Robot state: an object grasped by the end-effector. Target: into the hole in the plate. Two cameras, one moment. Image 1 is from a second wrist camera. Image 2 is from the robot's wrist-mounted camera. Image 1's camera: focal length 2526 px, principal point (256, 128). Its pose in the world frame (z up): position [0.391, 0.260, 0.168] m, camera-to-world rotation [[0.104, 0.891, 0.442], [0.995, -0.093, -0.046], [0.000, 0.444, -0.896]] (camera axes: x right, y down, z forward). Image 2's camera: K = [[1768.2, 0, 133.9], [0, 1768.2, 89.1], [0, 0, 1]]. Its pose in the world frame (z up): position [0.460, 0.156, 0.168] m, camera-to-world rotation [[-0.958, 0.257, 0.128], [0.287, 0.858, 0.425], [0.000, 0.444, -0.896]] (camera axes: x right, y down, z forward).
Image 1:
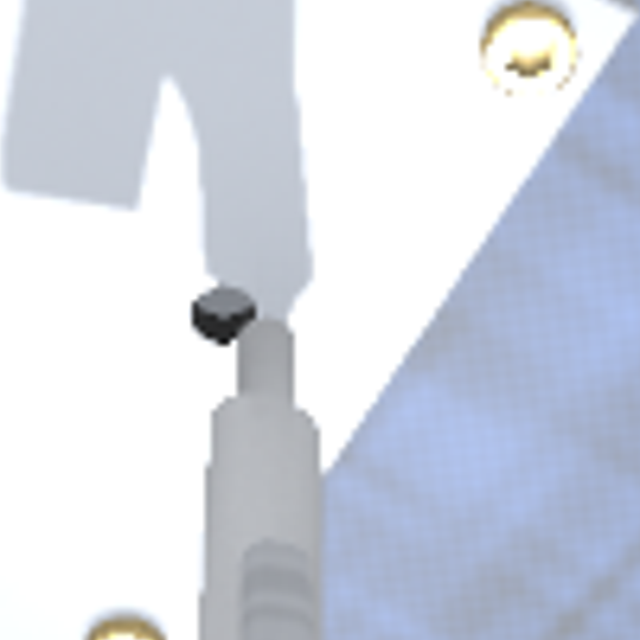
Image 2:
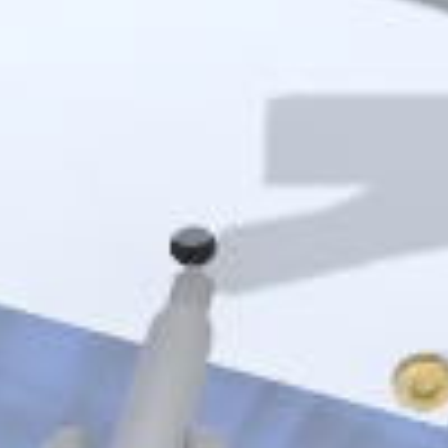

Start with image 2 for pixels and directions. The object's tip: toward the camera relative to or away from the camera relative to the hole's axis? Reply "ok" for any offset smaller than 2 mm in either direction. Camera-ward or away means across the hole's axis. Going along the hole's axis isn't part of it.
away
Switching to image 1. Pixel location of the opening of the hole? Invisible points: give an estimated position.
(223, 315)
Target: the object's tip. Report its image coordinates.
(267, 339)
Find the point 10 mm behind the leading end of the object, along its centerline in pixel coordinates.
(265, 439)
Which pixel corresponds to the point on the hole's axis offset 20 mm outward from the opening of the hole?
(219, 475)
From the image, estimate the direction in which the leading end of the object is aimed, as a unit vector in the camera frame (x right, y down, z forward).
[0.02, -0.60, 0.80]
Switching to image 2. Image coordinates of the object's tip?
(194, 285)
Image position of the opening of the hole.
(193, 246)
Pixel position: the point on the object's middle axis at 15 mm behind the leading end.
(169, 372)
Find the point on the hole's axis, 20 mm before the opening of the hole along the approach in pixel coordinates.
(199, 360)
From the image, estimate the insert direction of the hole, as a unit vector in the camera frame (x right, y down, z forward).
[0.00, -0.44, 0.90]
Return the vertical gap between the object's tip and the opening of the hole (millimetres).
2.4
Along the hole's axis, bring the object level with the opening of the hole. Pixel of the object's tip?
(193, 273)
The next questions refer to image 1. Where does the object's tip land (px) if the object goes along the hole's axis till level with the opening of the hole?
(267, 321)
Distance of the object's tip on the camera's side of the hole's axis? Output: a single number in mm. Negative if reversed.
-0.5
